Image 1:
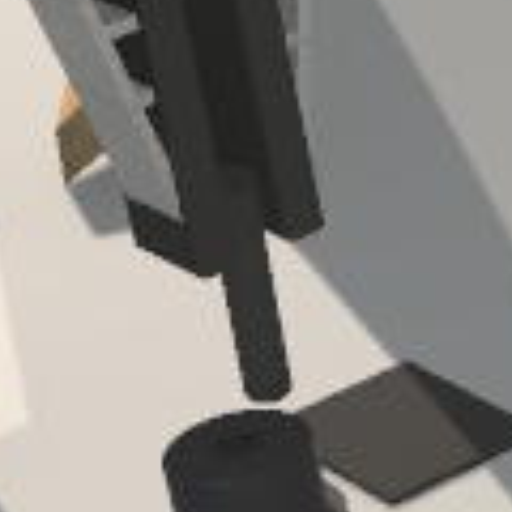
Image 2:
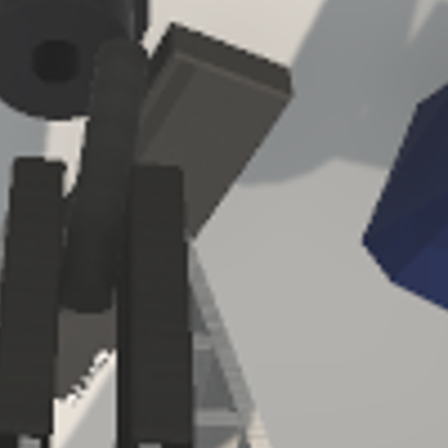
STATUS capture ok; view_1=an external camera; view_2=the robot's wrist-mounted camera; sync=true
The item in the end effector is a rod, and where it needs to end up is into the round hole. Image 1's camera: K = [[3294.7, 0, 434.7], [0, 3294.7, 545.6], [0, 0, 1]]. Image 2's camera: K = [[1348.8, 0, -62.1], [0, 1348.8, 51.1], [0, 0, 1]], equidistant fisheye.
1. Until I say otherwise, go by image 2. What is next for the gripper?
Swing the rod's rear end 7° right and 15° to the near side, pivoting on its tip. Move the rod 7.1 mm left and 3.1 mm to the far side. Then slide it straight in.

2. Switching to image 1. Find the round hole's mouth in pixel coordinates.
[236, 444]

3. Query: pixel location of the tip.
[268, 387]

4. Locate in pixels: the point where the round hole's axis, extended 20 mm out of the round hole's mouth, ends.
[199, 280]

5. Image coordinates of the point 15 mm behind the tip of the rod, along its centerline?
[248, 285]

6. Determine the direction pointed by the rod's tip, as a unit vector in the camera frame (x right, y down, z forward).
[0.10, 0.70, 0.71]

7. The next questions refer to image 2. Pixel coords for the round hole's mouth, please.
[56, 61]

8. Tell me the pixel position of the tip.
[123, 55]

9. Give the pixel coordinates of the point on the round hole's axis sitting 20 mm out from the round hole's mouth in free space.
[49, 184]

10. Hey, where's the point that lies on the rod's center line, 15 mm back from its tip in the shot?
[105, 172]

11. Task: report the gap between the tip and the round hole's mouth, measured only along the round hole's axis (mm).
2.9

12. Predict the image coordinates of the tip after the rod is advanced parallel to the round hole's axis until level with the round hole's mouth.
[123, 39]

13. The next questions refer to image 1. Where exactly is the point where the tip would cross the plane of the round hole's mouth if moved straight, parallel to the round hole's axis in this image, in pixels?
[273, 410]

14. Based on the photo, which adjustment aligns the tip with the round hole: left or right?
left

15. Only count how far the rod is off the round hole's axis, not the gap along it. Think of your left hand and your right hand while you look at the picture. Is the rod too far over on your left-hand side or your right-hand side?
It's too far over on the right-hand side.
